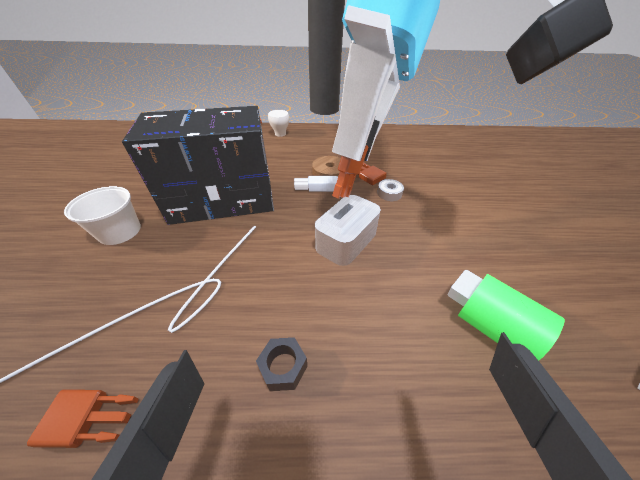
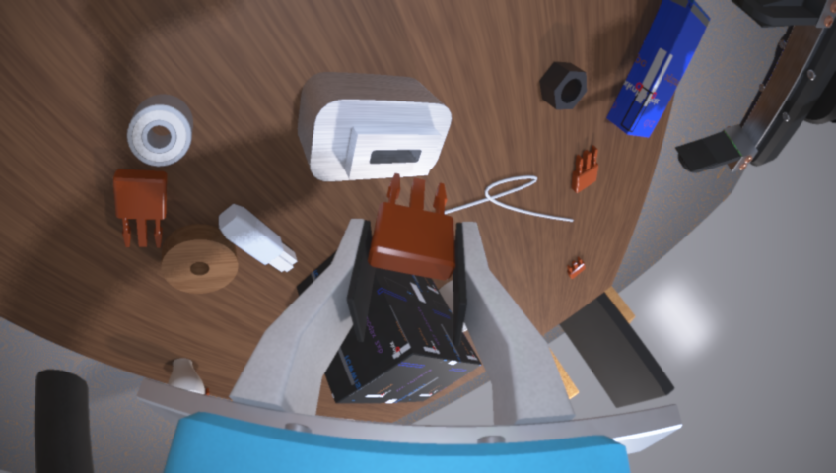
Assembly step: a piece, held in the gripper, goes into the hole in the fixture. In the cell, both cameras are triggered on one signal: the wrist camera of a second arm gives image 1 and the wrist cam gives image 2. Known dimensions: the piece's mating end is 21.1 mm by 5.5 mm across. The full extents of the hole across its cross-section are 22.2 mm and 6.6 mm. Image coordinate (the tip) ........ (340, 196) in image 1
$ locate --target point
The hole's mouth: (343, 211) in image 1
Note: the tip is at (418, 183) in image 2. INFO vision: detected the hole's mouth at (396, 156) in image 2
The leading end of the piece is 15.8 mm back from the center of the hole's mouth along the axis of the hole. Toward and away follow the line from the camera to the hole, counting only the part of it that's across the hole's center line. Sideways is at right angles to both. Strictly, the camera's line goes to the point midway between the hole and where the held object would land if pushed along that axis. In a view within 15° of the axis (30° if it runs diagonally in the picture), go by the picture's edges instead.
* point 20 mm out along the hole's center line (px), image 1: (345, 191)
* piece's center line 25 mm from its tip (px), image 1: (351, 164)
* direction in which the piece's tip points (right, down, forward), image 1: [-0.29, 0.89, 0.34]
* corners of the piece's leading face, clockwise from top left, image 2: (394, 172), (444, 183), (440, 195), (391, 184)
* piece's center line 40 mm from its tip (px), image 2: (411, 262)
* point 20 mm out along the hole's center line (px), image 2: (417, 187)
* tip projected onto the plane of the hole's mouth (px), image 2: (401, 160)
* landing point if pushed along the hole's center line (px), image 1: (339, 212)
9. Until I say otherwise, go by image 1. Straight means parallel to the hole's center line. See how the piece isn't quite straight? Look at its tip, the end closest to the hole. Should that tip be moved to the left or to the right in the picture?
Right
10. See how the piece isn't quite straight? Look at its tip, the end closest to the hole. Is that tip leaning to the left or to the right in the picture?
Left
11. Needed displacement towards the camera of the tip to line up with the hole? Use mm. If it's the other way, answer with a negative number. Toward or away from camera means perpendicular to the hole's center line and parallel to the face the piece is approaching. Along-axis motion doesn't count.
-1.4
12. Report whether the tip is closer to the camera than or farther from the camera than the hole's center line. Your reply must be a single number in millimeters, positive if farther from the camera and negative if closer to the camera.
-1.4
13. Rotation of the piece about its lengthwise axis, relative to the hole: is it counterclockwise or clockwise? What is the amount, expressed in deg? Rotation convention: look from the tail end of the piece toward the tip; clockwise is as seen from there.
counterclockwise, 2.0°
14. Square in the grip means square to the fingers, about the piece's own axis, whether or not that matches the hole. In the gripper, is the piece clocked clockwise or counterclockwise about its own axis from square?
clockwise
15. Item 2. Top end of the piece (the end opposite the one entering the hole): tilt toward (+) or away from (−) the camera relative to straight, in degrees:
-25.0°
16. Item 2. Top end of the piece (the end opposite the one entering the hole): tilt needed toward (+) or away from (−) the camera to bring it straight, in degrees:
25.0°
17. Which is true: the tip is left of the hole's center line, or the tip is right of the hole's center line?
left
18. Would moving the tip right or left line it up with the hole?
right
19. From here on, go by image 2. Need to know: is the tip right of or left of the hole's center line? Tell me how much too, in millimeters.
right, 0.9 mm
